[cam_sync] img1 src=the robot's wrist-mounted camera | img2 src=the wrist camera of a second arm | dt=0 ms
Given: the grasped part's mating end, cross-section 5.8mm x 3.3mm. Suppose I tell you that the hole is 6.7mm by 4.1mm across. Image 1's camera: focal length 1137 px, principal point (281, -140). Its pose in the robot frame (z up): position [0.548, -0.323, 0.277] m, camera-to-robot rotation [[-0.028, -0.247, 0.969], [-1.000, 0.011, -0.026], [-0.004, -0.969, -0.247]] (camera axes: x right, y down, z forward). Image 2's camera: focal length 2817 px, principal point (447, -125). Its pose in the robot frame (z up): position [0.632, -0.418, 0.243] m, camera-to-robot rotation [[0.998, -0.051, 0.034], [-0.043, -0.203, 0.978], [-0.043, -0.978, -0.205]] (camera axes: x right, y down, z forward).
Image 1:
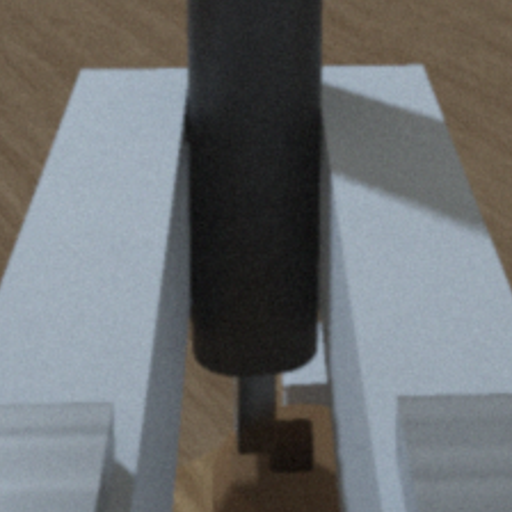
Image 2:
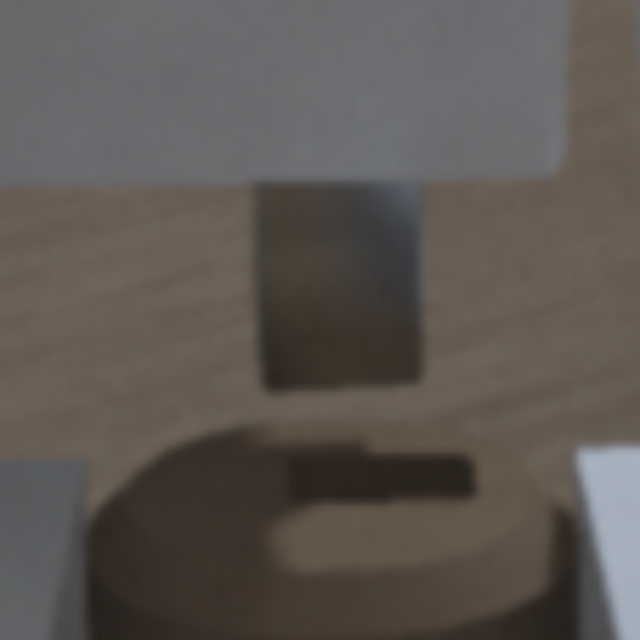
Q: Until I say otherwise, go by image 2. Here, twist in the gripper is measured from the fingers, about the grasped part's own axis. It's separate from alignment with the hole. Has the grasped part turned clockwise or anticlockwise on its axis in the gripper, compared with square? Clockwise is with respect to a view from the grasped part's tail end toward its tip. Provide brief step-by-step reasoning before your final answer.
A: Across its tip, its midline runs from (256, 376) to (420, 368)
Square in the fingers, that would run from (256, 373) to (421, 371)
So it's rolled about 5° anticlockwise
So: Anticlockwise
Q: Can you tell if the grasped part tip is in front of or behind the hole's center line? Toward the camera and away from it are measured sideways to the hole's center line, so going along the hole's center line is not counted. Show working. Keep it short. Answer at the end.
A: Image 2: tip at (338, 372), hole at (379, 477)
Image 1: tip at (253, 430), hole at (291, 444)
Let g be the gap along the axis, d the offset away from image 2's camera, and s the offset to the right in image 2
s ≈ -1.4 mm
In image 2 it looks 3.7 mm out along the axis: 0.91 g + 0.41 d = 3.7
In image 1 it looks -3.3 mm across the axis (right is positive): -1.0 d - 0.03 s = -3.3
Solving: g = 2.6 mm, d = 3.3 mm
So: Behind
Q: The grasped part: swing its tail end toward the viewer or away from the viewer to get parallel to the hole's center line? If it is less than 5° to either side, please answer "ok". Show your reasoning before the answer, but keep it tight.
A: If it were straight, the grasped part would be seen about 68° from end-on
It's seen about 68° from end-on
Its tail end leans 68 - 68 = 0°
So: ok
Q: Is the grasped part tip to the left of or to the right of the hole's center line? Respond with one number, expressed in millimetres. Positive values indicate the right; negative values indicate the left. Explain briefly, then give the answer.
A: Tip at (338, 372), hole at (379, 477)
Gap along the axis ≈ 2.6 mm
Pushed straight in, it lands at (339, 440)
Its miss has a component of 40.1 px to the left
Scale that way ≈ 28.41 px/mm
Offset = 40.1 / 28.41 = 1.4 mm
So: -1.4
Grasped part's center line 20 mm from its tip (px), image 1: (253, 218)
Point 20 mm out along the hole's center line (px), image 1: (291, 237)
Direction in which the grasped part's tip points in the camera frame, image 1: [-0.01, 0.98, 0.20]
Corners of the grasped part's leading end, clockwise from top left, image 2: (253, 359), (414, 351), (426, 385), (260, 394)
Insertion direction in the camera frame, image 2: [0.00, 0.98, 0.20]
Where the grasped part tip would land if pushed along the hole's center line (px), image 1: (253, 457)
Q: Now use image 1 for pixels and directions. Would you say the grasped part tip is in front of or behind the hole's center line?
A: In front
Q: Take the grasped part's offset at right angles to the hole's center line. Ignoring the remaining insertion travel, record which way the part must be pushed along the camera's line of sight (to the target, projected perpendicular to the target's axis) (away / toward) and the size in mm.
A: Away, 1.4 mm
